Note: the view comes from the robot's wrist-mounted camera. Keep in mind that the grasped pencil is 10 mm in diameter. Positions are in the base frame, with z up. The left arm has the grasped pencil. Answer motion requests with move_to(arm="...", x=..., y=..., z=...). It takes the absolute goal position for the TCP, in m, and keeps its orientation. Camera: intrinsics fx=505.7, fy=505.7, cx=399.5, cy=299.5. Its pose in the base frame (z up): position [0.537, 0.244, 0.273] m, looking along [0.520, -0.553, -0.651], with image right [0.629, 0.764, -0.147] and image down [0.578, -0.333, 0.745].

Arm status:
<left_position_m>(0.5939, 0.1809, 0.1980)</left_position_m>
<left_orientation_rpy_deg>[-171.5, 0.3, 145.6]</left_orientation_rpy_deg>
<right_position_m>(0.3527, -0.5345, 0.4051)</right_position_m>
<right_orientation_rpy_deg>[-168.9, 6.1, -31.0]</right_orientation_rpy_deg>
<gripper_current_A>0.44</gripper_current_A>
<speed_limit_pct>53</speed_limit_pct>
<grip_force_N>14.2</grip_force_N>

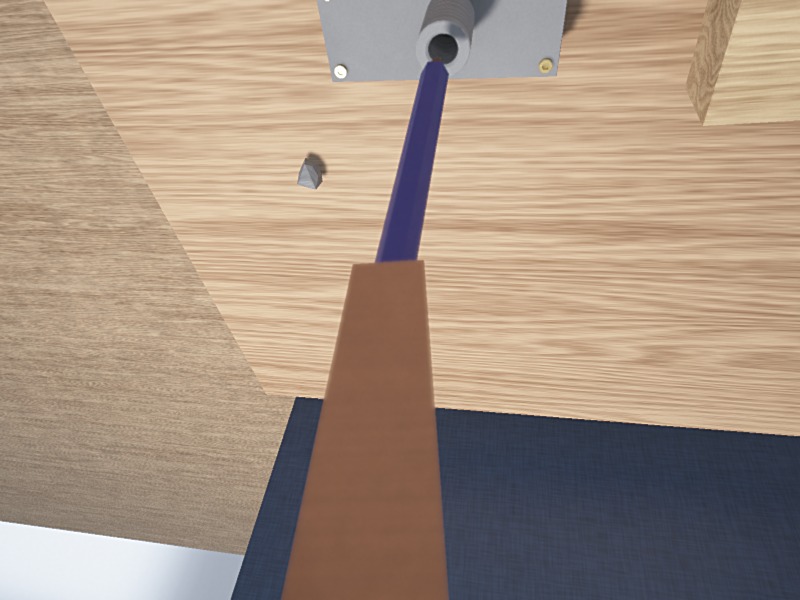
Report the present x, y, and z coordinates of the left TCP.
(0.5939, 0.1809, 0.1980)
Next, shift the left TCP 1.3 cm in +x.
move_to(arm="left", x=0.6069, y=0.1809, z=0.1980)
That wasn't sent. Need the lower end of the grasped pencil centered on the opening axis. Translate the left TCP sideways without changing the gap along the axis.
move_to(arm="left", x=0.5958, y=0.1804, z=0.1980)
